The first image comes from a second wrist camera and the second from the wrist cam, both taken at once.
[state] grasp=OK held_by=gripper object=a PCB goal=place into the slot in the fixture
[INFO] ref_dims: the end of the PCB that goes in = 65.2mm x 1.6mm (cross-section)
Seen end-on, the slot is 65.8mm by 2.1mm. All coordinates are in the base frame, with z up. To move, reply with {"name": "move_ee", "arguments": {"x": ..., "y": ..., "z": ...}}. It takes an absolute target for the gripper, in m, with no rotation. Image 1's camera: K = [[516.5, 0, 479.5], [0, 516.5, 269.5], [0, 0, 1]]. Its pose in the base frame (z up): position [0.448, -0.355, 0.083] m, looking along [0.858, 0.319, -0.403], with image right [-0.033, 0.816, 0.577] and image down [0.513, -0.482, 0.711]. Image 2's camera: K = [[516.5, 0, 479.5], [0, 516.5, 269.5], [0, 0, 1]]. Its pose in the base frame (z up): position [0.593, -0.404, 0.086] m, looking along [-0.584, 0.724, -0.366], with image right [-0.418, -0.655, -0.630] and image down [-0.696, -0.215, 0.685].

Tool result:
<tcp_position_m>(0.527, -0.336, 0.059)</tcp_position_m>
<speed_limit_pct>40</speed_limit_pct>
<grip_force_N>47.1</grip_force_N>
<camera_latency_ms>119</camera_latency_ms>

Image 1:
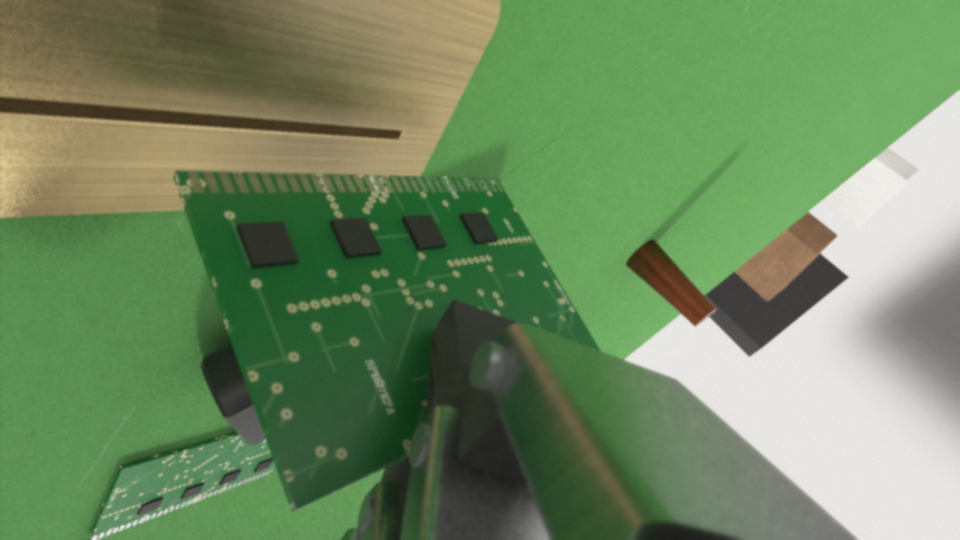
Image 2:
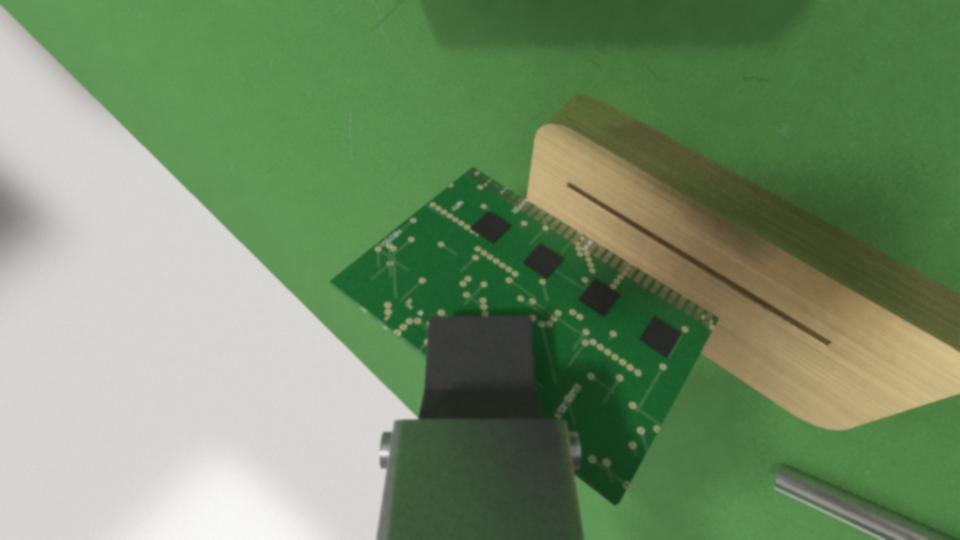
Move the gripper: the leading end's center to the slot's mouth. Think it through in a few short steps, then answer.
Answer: Now at (0.527, -0.336, 0.059)
Move by (-0.012, -0.016, -0.011)
x: 0.527 - 0.012 = 0.515
y: -0.336 - 0.016 = -0.352
z: 0.059 - 0.011 = 0.048
Final answer: {"name": "move_ee", "arguments": {"x": 0.515, "y": -0.352, "z": 0.048}}
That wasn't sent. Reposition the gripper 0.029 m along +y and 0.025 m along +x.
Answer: {"name": "move_ee", "arguments": {"x": 0.552, "y": -0.307, "z": 0.059}}
